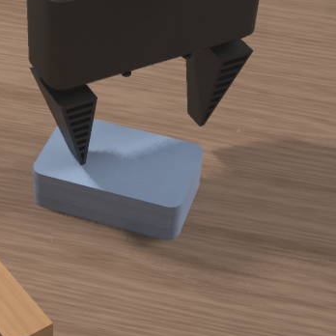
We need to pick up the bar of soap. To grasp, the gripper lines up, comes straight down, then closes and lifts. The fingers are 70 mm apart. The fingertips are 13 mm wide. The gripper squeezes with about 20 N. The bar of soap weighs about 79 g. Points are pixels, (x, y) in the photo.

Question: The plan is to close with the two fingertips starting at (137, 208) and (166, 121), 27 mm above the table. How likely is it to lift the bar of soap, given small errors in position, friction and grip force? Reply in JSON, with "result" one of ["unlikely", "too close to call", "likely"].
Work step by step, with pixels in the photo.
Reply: Way in: clear.
Between the pads: nothing. They close 4 mm short of it.
Answer: {"result": "unlikely"}
